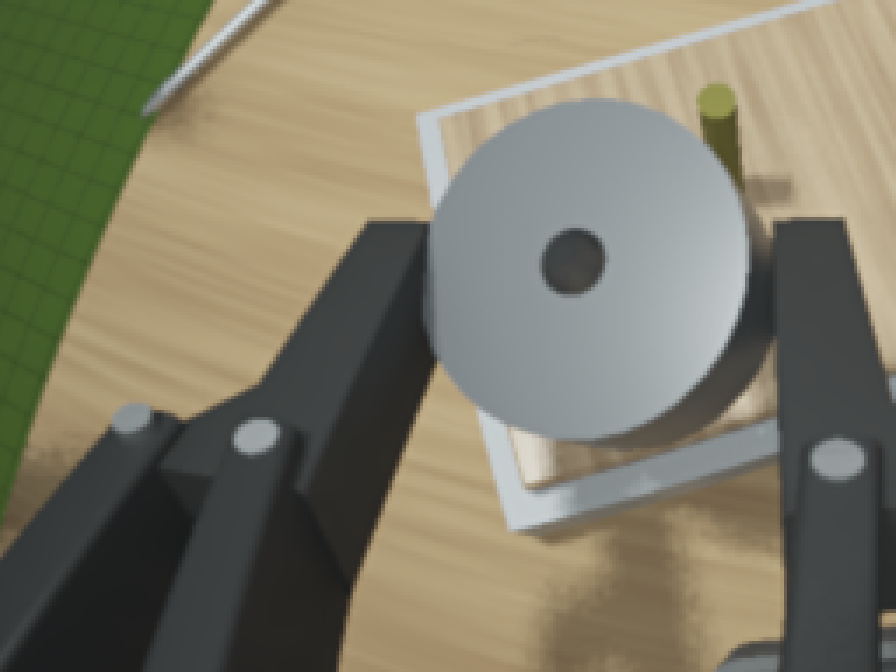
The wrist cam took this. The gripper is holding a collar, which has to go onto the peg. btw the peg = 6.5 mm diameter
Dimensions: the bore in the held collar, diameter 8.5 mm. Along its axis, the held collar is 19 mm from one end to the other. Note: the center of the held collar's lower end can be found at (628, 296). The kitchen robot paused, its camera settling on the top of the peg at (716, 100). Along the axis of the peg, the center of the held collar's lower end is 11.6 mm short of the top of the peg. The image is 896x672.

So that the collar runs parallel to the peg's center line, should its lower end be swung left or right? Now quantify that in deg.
12 deg left
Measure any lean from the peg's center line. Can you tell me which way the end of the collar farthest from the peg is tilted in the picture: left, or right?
Left
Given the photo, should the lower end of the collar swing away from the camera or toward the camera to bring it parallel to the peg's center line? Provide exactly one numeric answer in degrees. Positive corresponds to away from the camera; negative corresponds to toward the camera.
-2
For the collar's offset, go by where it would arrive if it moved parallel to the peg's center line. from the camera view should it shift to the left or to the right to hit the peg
to the right
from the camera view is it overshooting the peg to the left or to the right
to the left
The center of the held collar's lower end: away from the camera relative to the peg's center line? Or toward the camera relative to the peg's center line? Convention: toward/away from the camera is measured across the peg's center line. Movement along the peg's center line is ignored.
toward
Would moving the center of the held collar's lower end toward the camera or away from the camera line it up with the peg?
away
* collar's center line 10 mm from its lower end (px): (601, 279)
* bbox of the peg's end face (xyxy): [696, 82, 737, 117]
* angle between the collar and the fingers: 51 deg
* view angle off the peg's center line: 29 deg
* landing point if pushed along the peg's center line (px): (639, 319)
